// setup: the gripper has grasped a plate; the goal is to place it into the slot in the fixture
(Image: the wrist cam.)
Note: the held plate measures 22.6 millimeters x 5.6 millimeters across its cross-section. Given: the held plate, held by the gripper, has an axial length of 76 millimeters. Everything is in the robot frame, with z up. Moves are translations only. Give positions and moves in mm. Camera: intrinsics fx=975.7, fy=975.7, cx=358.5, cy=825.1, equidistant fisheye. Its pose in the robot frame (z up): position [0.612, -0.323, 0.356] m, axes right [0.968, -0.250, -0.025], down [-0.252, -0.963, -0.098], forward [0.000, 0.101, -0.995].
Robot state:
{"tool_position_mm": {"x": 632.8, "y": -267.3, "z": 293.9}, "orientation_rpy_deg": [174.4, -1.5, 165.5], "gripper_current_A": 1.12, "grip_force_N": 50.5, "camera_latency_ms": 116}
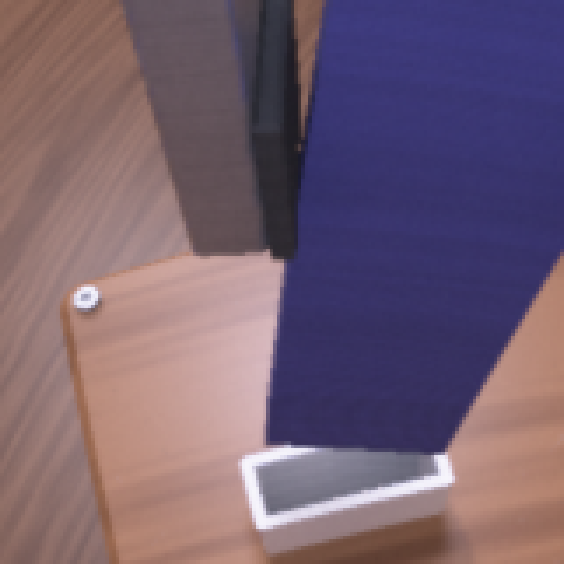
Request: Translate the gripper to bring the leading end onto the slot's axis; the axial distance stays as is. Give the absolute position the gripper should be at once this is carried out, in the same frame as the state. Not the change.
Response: {"x": 631.6, "y": -267.3, "z": 293.9}
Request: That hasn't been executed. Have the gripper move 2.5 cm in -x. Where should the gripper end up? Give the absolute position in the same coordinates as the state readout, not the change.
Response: {"x": 607.8, "y": -267.3, "z": 293.9}
